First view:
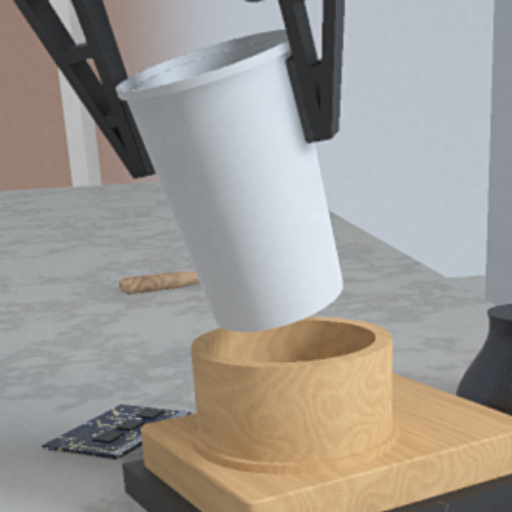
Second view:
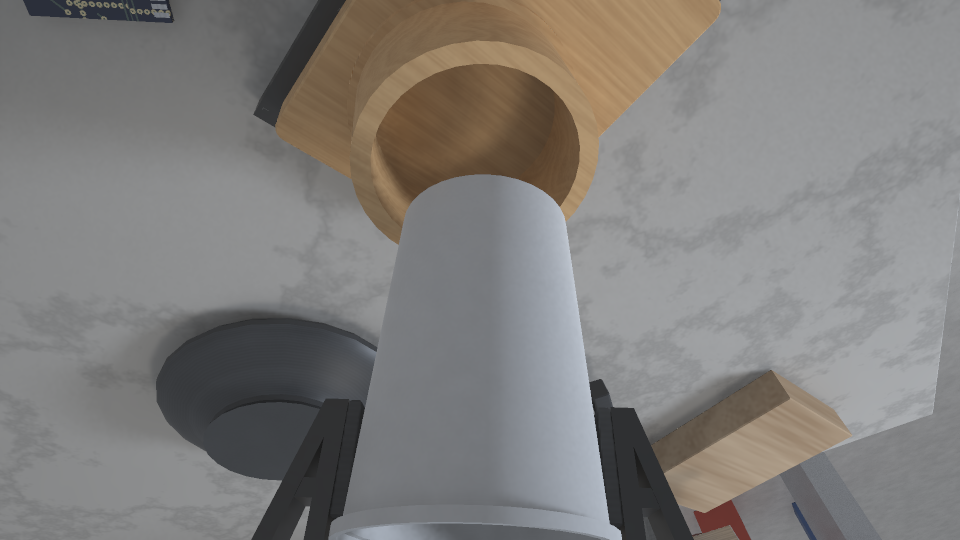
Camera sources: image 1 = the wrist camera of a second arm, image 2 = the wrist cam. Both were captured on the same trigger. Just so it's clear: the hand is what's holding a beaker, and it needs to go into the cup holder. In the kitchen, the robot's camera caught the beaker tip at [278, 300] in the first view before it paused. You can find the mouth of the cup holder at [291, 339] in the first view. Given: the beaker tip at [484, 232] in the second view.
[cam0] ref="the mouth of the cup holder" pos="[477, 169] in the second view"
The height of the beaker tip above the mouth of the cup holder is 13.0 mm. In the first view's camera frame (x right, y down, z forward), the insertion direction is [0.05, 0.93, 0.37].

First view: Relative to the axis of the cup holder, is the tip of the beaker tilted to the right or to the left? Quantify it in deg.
13 degrees right
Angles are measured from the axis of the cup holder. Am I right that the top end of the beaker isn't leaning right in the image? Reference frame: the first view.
Yes
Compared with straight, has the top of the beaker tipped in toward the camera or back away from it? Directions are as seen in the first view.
It has tipped 10 degrees in toward the camera.
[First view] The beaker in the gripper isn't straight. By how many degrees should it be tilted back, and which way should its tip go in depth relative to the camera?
10°, tip toward the camera
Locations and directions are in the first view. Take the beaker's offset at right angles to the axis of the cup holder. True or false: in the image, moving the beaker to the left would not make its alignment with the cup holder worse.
False
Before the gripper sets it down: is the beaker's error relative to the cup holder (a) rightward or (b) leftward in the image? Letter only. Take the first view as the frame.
b
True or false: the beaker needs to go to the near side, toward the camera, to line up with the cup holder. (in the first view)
False
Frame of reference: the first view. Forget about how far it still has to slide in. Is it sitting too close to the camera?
Yes
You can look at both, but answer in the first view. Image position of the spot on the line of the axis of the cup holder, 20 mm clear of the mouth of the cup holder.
[287, 268]
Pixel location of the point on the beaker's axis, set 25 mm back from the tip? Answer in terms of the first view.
[252, 212]
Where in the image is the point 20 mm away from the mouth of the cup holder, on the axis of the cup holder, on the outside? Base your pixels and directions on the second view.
[489, 220]
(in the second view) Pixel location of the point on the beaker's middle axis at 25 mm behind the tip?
[481, 332]
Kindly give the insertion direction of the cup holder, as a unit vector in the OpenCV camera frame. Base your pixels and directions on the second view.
[-0.13, -0.66, 0.74]
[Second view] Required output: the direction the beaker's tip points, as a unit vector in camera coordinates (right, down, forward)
[0.03, -0.83, 0.56]
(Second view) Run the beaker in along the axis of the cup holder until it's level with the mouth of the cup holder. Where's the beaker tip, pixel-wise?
[477, 199]
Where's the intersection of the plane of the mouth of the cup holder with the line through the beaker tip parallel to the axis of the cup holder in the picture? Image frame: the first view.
[280, 347]
